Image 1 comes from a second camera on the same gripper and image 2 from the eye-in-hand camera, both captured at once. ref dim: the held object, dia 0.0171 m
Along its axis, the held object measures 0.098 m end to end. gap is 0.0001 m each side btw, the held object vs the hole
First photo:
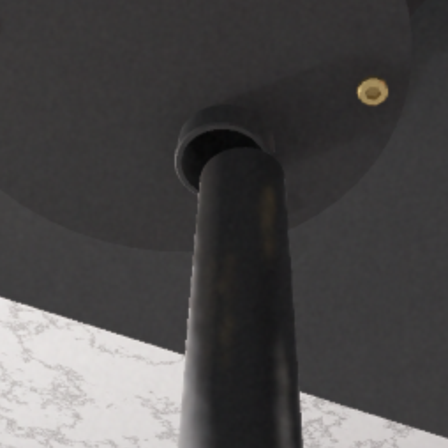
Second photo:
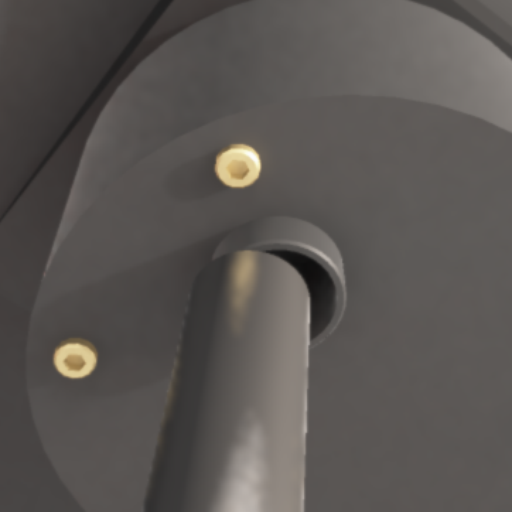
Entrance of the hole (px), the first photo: (223, 164)
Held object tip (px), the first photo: (242, 181)
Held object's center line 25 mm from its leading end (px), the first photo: (242, 272)
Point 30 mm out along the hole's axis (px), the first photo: (208, 267)
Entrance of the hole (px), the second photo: (277, 300)
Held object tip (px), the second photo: (249, 303)
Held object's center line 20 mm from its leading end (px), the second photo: (238, 390)
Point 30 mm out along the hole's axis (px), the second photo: (280, 442)
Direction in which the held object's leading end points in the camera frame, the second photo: [-0.03, -0.37, 0.93]
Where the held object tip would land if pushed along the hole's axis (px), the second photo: (249, 290)
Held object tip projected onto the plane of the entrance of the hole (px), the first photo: (244, 171)
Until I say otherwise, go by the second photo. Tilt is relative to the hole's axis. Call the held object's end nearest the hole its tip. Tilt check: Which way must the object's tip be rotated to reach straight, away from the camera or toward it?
The tip must be rotated 2.0° toward the camera.
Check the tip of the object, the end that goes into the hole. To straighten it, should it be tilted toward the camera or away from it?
Toward the camera
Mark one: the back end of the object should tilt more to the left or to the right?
right
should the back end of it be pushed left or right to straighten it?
right
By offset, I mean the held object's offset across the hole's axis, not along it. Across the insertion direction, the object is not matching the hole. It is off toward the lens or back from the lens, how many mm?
Toward the lens, 1.9 mm.
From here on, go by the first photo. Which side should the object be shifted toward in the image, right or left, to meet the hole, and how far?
Left, 4.2 mm
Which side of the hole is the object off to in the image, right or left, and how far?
Right, 4.2 mm
